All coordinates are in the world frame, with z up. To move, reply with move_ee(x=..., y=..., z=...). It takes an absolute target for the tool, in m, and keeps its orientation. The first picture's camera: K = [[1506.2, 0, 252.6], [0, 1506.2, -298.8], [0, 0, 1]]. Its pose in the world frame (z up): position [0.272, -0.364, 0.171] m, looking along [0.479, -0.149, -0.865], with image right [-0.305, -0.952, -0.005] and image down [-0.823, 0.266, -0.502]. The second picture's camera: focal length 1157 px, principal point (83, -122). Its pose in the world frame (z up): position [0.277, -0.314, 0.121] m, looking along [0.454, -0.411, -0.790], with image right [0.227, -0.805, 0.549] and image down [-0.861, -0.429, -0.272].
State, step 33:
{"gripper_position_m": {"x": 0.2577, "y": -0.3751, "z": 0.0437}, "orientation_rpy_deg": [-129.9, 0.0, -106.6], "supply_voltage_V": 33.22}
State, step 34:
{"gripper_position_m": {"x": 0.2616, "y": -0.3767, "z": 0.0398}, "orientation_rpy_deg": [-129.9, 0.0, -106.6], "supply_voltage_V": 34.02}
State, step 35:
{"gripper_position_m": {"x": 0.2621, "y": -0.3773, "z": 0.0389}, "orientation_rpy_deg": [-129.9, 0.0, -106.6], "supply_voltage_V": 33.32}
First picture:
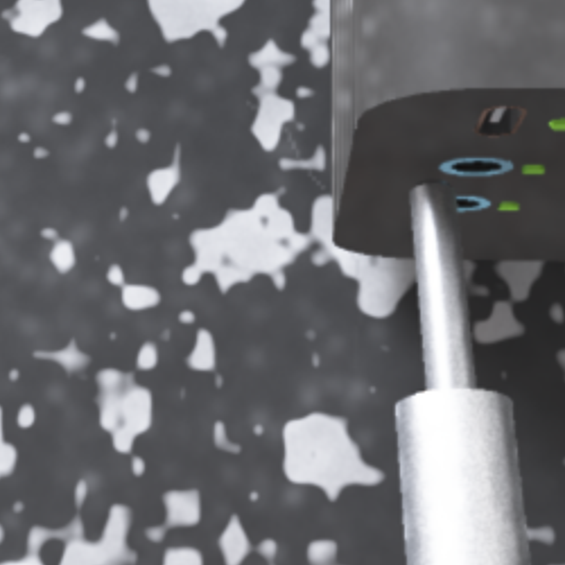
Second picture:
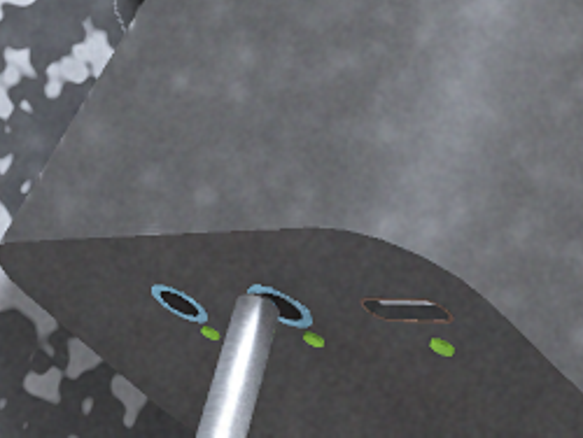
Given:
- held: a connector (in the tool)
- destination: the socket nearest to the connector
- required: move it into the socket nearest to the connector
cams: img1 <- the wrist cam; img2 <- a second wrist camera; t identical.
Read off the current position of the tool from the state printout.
{"x": 0.2621, "y": -0.3773, "z": 0.0389}
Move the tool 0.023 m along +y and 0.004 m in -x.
move_ee(x=0.2581, y=-0.3543, z=0.0389)
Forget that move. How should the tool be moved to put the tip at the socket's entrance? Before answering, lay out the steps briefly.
Now at {"x": 0.2621, "y": -0.3773, "z": 0.0389}
Move by {"x": 0.0008, "y": -0.0049, "z": -0.0027}
x: 0.2621 + 0.0008 = 0.2629
y: -0.3773 - 0.0049 = -0.3822
z: 0.0389 - 0.0027 = 0.0362
=> move_ee(x=0.2629, y=-0.3822, z=0.0362)
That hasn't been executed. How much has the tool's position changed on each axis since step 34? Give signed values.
{"x": 0.0005, "y": -0.0006, "z": -0.0009}
